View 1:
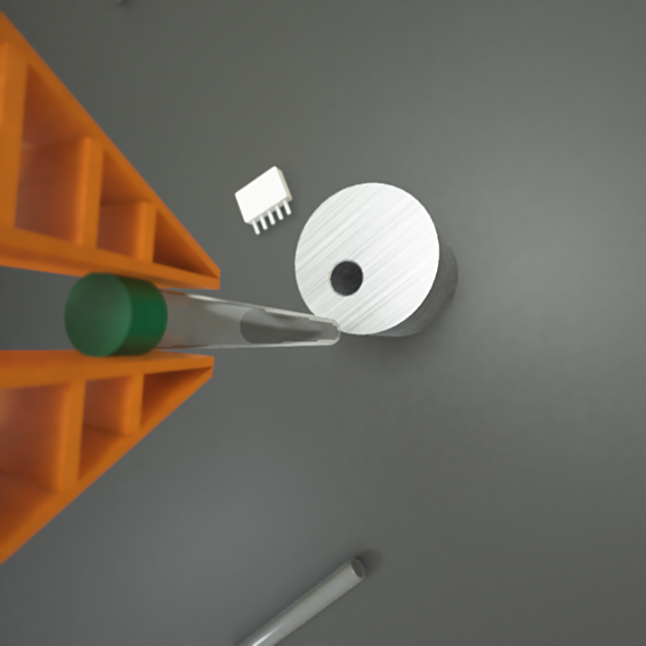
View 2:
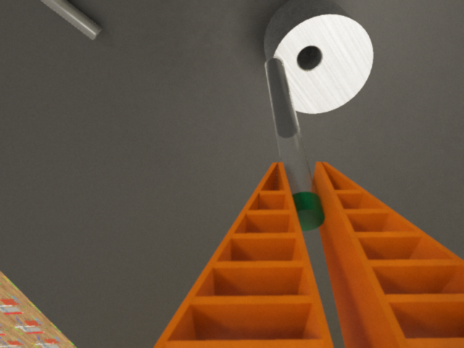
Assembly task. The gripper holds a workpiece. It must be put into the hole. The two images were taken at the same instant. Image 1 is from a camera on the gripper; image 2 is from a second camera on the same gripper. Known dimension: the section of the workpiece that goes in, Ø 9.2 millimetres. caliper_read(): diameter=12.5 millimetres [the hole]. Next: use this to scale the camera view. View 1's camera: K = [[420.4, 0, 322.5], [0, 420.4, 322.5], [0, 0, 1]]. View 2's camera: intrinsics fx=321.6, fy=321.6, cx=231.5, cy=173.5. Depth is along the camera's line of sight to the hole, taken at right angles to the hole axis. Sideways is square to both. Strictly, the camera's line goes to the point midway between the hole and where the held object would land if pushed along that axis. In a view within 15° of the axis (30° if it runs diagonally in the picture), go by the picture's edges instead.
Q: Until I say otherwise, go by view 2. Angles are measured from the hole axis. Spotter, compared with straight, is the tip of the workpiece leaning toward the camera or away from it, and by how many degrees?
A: Toward the camera, 6.0°
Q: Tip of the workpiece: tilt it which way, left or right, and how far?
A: 2.8° to the left
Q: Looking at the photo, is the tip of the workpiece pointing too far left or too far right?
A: It's pointing too far right.
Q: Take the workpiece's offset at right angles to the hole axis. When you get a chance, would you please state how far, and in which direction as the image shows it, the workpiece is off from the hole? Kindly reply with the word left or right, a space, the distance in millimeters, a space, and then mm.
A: left 16.9 mm
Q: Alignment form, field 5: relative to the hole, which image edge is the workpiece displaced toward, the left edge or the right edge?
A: Left edge
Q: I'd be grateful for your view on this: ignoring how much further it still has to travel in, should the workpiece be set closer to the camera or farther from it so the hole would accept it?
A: farther
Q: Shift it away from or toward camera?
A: Away
